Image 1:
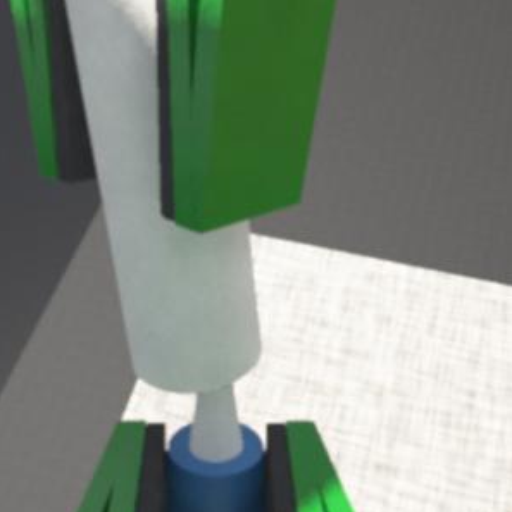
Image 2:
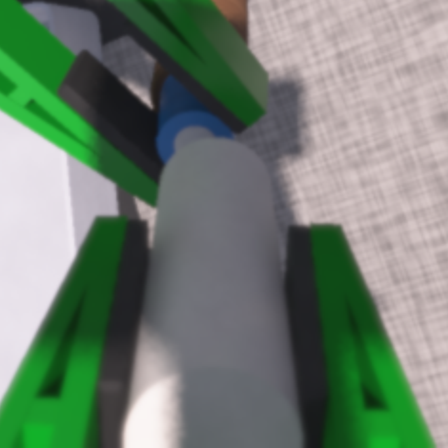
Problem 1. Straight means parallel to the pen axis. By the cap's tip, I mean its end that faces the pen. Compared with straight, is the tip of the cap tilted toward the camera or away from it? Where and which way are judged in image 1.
The tip is tilted 4.7° away from the camera.

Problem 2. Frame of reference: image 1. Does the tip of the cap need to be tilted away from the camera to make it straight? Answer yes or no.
no

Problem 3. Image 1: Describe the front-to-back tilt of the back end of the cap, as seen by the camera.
Leaning toward the camera

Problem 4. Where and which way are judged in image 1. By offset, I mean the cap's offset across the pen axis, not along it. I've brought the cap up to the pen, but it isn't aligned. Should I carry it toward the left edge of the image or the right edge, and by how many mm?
The right edge, 1.9 mm

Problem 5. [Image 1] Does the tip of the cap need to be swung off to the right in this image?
No.

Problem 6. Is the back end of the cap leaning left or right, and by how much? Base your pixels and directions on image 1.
Left, 6.6°

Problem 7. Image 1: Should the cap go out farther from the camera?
No

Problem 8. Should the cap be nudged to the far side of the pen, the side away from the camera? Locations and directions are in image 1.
No

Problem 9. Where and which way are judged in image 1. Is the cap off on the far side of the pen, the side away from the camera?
Yes
